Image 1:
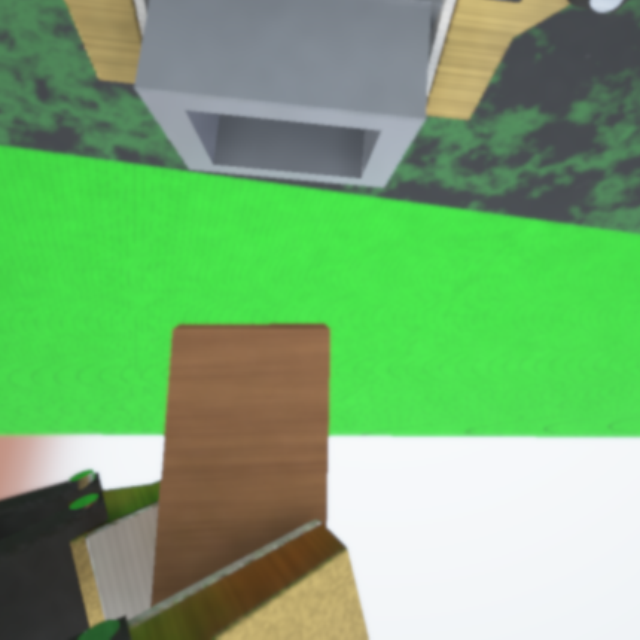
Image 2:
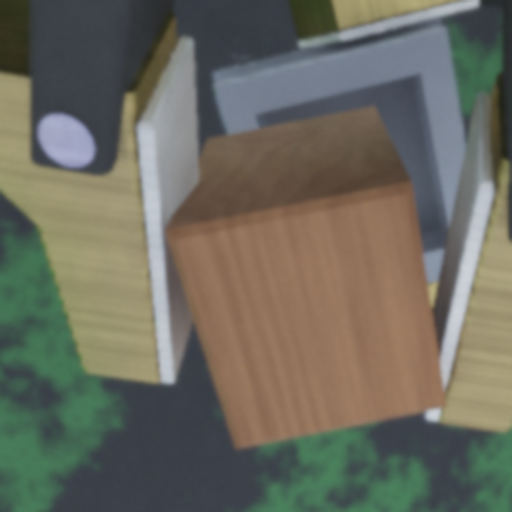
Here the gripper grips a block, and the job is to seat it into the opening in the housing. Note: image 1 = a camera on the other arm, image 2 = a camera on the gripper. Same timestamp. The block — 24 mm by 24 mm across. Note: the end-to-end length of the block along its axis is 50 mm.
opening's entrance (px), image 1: (286, 149)
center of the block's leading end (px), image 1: (255, 324)
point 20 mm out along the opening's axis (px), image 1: (275, 264)
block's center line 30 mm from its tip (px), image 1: (247, 513)
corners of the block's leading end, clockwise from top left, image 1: (179, 323), (325, 323), (314, 324), (197, 325)
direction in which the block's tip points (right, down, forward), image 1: [0.00, -0.97, 0.23]
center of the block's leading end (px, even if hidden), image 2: (310, 208)
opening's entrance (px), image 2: (358, 183)
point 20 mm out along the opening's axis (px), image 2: (363, 203)
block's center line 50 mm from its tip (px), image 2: (317, 327)
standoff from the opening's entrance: 29.9 mm
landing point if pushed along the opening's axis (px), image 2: (312, 178)
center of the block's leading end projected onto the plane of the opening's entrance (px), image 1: (273, 161)
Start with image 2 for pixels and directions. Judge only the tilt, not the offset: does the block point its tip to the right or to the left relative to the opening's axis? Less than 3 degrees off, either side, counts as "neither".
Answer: neither
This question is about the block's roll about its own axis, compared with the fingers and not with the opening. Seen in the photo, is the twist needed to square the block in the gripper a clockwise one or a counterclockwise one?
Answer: It's a clockwise twist.
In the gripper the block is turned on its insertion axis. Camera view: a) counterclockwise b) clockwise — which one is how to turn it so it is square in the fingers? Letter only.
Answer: b
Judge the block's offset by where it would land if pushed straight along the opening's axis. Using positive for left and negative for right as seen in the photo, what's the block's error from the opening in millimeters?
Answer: +8.2 mm
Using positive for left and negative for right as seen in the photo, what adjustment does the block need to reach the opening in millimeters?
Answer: -8.2 mm
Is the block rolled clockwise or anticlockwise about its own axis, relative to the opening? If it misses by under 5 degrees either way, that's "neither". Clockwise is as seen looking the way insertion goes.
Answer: neither
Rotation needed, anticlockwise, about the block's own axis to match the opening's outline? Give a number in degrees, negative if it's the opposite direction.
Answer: 2
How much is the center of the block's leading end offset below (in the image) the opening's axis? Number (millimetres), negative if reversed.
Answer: -1.0
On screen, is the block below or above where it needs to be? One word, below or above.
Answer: above
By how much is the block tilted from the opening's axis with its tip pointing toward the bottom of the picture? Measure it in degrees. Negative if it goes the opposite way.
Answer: -3
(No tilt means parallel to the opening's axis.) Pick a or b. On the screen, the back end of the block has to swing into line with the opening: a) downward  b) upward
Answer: b
